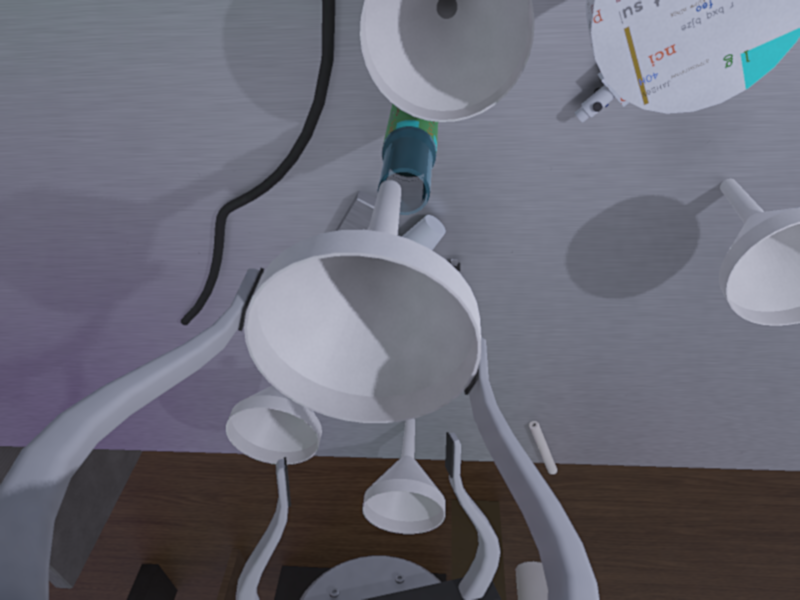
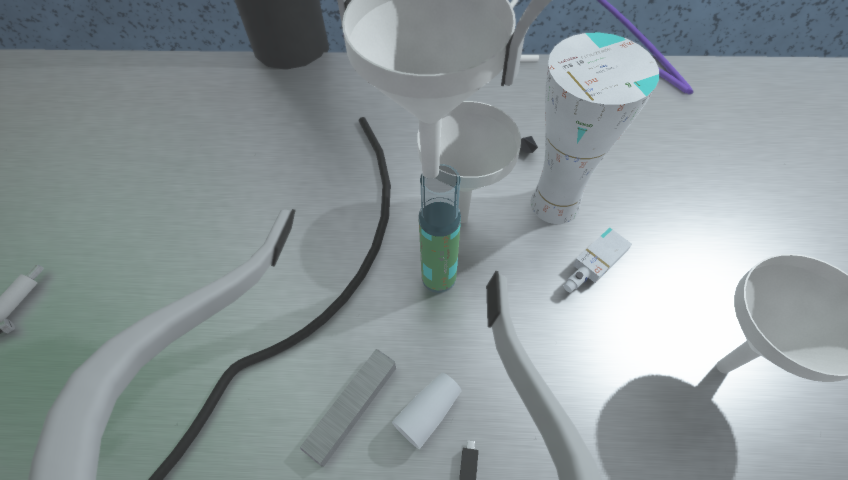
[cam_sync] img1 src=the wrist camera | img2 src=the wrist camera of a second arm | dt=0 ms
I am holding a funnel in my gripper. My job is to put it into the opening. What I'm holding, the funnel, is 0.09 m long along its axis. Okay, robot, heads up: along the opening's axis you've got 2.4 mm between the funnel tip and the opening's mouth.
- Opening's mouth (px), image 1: x=403, y=192
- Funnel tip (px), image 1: x=390, y=190
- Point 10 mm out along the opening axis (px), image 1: x=402, y=205
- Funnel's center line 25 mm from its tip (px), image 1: x=384, y=223
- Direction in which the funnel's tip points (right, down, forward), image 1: [0.07, -0.64, 0.76]
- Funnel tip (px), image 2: x=430, y=172
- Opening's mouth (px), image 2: x=440, y=178
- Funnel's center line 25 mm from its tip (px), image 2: x=430, y=139
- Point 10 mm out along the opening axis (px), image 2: x=440, y=166
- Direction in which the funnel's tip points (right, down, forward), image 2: [0.02, 0.53, 0.85]
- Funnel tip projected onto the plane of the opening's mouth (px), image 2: x=430, y=175
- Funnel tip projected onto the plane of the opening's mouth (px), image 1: x=390, y=187
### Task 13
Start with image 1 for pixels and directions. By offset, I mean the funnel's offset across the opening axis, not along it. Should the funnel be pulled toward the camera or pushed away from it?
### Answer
pushed
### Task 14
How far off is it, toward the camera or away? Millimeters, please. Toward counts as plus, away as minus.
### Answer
+1.4 mm
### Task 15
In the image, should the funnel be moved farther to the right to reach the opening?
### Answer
Yes
